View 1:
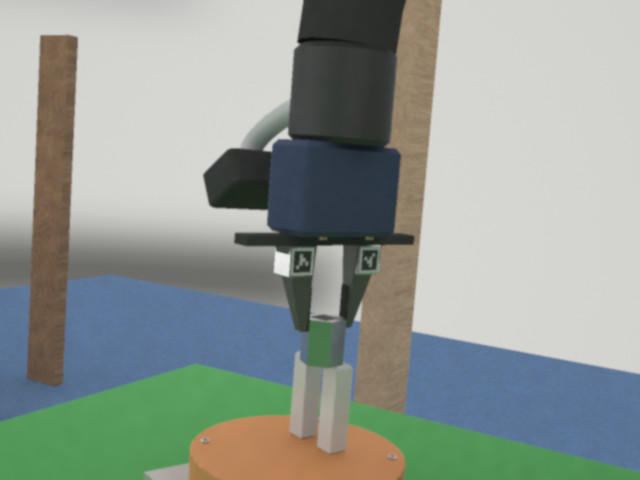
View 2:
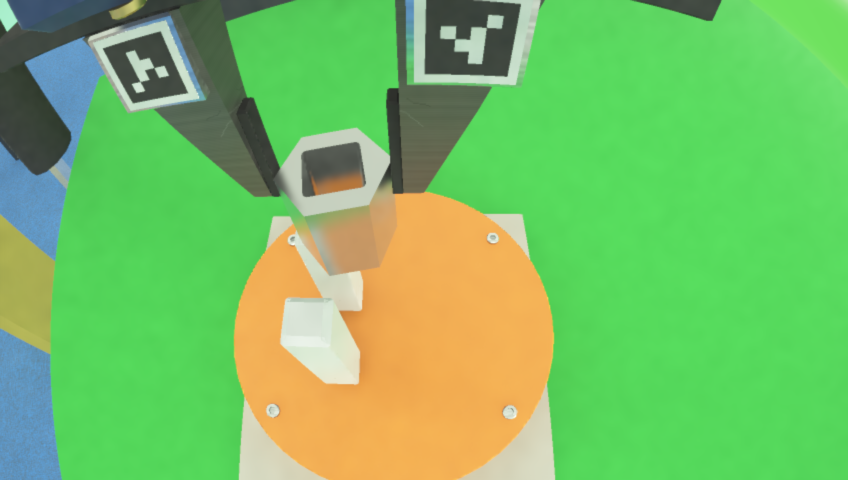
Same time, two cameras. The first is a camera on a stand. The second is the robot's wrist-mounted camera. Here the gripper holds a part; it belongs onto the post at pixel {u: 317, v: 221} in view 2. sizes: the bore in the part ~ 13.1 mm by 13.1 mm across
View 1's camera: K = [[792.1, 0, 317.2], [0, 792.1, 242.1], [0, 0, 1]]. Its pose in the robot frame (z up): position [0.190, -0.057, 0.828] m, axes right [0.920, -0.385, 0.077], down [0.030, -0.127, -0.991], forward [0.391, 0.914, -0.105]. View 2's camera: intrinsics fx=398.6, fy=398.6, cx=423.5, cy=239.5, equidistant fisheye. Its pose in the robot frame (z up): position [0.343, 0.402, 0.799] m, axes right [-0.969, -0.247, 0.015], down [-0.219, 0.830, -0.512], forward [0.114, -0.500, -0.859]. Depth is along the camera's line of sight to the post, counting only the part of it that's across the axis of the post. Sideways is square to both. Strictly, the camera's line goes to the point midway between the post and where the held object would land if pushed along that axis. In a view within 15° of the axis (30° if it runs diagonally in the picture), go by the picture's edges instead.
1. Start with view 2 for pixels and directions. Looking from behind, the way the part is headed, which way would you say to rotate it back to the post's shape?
Clockwise.

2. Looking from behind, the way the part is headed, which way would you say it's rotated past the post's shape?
Counterclockwise.

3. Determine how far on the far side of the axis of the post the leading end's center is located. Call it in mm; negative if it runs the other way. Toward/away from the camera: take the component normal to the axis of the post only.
-7.7
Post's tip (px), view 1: [338, 363]
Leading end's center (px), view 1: [321, 362]
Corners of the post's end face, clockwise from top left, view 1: [326, 361], [339, 360], [351, 364], [337, 366]
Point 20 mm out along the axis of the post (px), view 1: [341, 329]
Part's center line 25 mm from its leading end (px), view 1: [324, 320]
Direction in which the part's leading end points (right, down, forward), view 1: [-0.08, 0.99, 0.10]
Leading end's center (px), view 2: [349, 235]
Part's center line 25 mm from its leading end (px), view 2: [333, 173]
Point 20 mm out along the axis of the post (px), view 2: [299, 173]
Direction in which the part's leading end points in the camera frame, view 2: [-0.01, 0.51, 0.86]
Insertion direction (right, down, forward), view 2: [-0.01, 0.51, 0.86]
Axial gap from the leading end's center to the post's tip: 0.2 mm
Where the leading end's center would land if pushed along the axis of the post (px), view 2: [349, 235]
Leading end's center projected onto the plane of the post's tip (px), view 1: [321, 362]
